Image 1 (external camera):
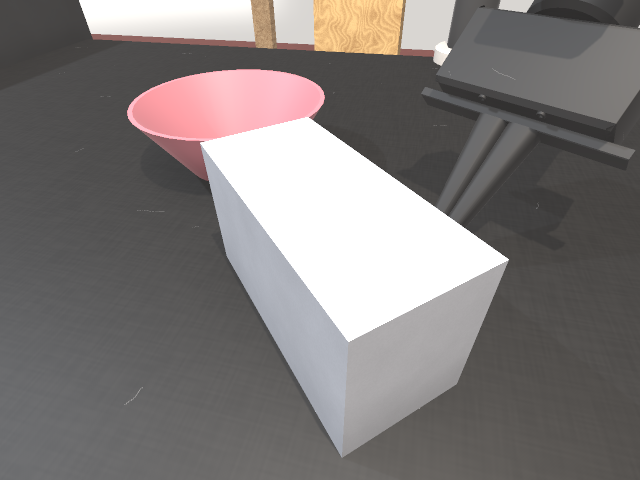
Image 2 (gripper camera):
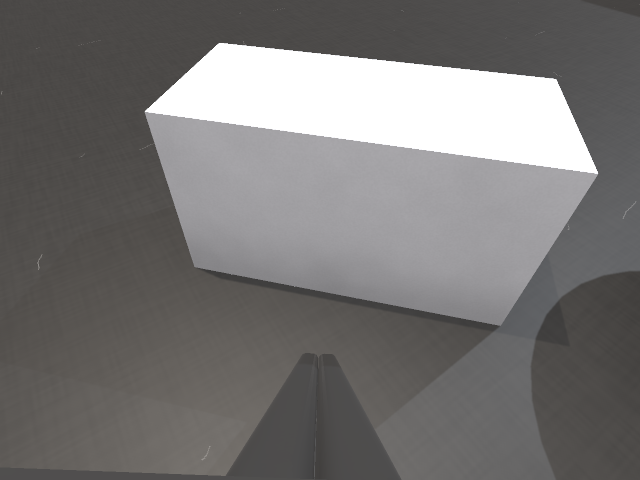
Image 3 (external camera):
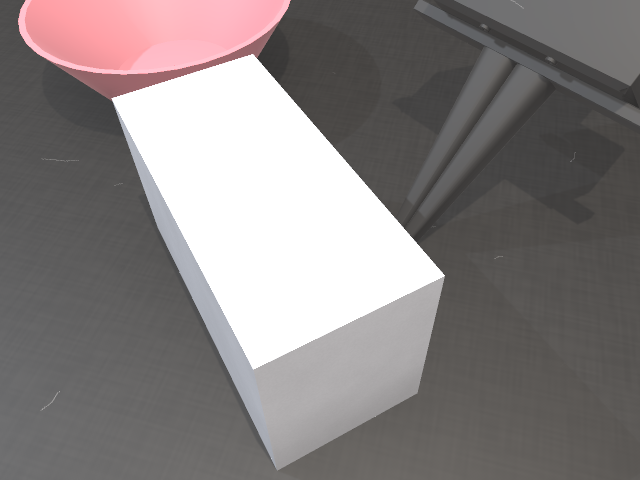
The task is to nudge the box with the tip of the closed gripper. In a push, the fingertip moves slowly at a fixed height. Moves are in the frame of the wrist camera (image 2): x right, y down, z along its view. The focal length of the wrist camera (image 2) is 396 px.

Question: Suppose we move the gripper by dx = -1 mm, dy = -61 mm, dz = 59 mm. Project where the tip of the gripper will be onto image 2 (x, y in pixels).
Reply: [317, 213]

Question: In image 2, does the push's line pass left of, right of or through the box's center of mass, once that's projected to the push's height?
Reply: Left of it

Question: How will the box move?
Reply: It slides, and turns clockwise by about 30° (seen from above).
